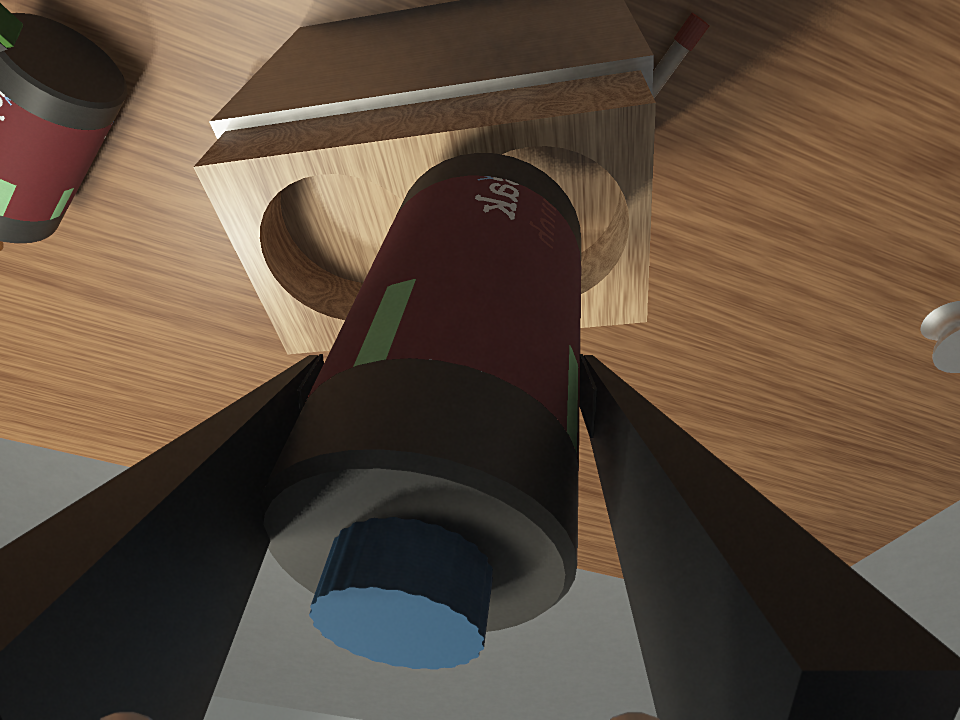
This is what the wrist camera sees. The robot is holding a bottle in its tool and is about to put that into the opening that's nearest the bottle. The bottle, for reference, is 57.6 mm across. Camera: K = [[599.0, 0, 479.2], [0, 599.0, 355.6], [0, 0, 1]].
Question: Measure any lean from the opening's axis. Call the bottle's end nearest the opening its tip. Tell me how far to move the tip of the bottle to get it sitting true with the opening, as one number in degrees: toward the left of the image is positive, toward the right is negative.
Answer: 5°
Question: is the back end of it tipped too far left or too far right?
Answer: left
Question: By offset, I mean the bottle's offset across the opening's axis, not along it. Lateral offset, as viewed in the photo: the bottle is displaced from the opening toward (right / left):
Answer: Left
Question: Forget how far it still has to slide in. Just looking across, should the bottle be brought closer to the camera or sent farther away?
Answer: farther away
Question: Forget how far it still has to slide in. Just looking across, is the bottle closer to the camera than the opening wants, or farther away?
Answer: closer
